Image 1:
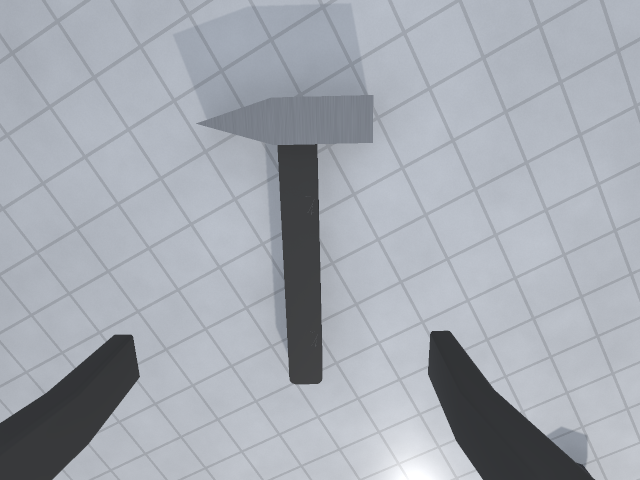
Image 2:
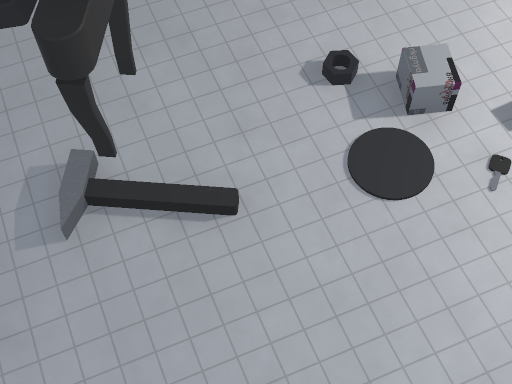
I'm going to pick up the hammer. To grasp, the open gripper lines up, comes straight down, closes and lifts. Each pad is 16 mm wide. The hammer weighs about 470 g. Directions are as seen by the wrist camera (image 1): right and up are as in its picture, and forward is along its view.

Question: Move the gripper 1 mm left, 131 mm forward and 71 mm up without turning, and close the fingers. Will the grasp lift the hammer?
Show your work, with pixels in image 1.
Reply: Open fingertips: (231, 186) and (370, 183)
Their height above the table: 7 mm
Way in: clear.
The fingers overlap it by 13 mm from their tips.
Width at the pads: 22 mm
Once gripped, the pads press on it head-on.
Weight: about 470 g
Center of mass: (302, 137), 29 mm horizontally from the middle of where it's gripped
The pads can hold that.
Answer: Yes
